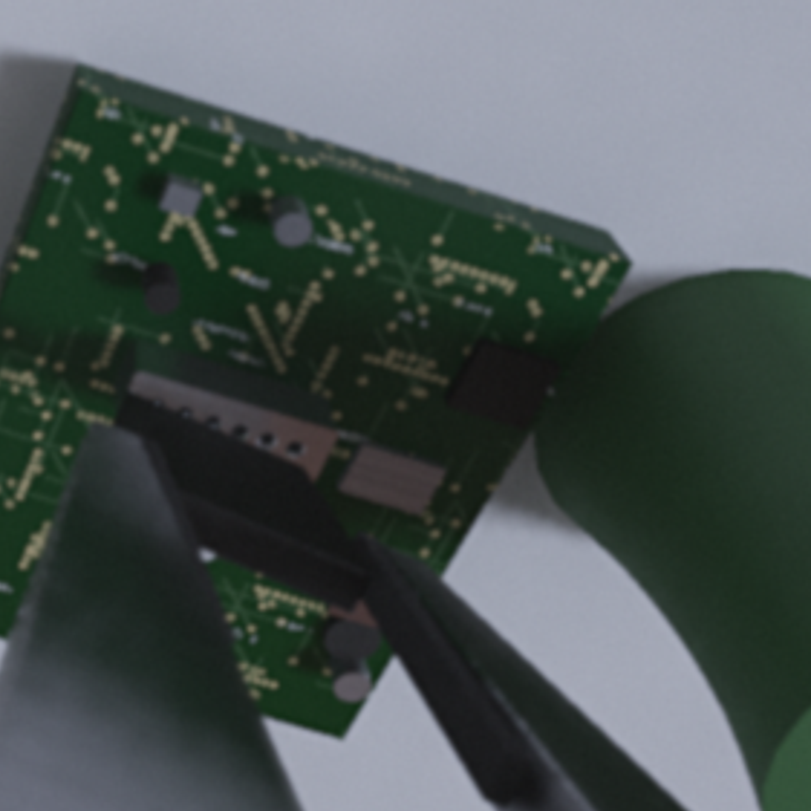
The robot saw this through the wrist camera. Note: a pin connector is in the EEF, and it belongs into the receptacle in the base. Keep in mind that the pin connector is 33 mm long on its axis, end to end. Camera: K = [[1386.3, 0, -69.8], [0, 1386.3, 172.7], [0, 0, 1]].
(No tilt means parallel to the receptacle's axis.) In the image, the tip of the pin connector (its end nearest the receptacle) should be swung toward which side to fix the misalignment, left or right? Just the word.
right
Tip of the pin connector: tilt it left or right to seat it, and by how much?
Right by 7°
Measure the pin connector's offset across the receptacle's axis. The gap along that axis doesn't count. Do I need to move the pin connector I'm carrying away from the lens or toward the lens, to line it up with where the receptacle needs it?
I need to move it away from the lens.
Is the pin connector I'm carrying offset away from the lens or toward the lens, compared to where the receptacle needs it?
It's offset toward the lens.
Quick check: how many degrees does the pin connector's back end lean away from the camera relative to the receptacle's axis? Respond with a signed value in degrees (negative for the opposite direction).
-13
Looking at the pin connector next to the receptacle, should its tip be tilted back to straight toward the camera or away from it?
Its tip should be tilted back toward the camera.
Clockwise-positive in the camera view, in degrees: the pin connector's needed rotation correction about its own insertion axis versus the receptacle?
-7°
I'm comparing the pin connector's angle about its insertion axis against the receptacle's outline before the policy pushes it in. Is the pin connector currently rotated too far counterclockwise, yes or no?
No.
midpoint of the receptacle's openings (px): (226, 427)
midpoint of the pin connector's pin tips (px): (196, 423)
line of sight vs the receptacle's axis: 36 degrees
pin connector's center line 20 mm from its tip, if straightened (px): (213, 534)
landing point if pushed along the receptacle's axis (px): (195, 415)
